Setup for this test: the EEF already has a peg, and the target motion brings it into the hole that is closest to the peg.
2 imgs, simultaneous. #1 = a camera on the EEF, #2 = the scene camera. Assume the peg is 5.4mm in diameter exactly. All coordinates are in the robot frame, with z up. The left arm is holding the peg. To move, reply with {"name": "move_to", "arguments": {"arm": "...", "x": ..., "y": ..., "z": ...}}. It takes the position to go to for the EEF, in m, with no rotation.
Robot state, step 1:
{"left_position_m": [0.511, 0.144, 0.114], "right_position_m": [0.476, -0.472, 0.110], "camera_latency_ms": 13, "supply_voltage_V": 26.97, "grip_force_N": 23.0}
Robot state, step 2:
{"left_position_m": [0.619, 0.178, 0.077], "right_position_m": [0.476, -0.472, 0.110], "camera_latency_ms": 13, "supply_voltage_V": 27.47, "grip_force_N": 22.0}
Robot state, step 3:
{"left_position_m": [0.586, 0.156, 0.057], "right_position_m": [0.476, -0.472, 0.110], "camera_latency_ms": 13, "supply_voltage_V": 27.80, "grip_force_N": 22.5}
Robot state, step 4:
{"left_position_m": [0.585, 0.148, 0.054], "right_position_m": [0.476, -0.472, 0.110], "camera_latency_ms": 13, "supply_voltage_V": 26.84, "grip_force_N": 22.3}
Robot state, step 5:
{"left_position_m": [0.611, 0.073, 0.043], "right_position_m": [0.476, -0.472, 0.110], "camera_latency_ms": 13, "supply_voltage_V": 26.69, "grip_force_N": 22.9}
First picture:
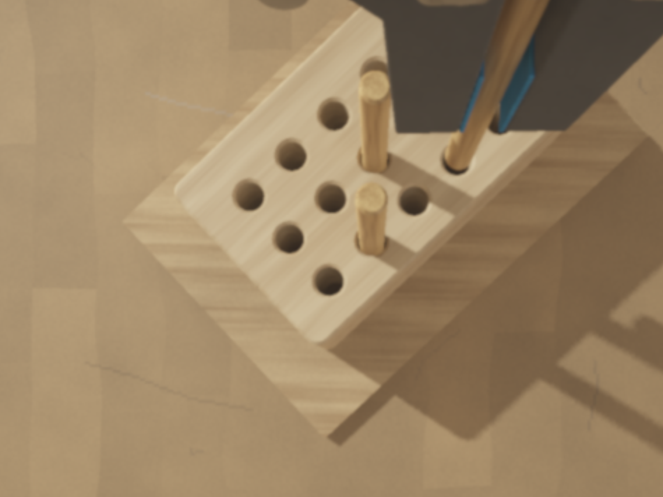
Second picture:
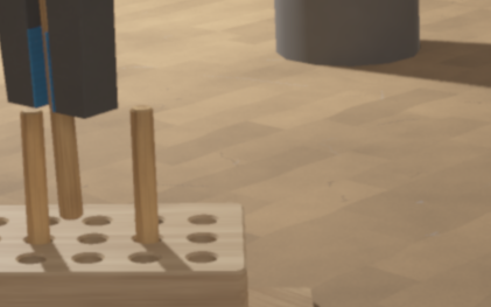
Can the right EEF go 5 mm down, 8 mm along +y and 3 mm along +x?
{"name": "move_to", "arguments": {"arm": "right", "x": 0.479, "y": -0.464, "z": 0.105}}

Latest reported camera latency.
13 ms
